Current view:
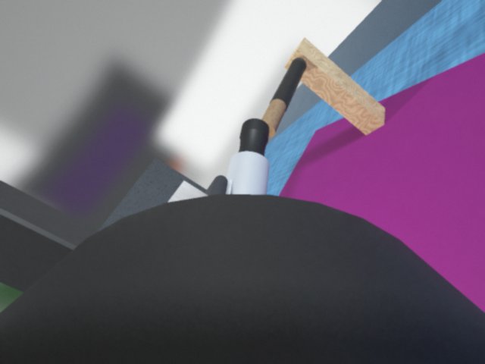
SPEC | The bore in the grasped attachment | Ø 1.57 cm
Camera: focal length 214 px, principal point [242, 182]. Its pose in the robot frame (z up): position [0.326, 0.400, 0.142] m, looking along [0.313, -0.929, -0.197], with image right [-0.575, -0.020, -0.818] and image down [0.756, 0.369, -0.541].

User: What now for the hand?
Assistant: Tilt the grasped attachment's tail end 14° left, pivoting on its leading end. Shift the grasped attachment 0.007 m right and 0.015 m to the far side. Then push it straight on.

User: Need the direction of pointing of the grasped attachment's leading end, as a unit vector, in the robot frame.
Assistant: [-0.56, -0.80, 0.23]

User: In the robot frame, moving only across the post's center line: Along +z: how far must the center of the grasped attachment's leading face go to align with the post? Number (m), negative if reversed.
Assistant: -0.010

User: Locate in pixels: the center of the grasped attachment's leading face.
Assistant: [255, 128]

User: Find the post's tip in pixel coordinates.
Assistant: [266, 130]

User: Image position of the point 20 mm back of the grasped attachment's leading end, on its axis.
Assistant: [251, 151]

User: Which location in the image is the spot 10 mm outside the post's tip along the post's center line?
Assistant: [261, 138]

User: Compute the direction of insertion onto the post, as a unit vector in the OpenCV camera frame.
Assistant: [0.38, -0.76, 0.53]

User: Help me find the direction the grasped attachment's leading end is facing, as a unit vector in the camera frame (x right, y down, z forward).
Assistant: [0.15, -0.84, 0.52]

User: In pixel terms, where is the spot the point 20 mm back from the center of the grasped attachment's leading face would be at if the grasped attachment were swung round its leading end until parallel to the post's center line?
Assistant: [244, 148]

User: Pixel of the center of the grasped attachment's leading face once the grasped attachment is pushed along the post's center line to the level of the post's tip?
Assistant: [264, 112]

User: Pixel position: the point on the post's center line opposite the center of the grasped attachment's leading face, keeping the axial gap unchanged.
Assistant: [257, 147]

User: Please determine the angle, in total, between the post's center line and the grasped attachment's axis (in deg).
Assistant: 14
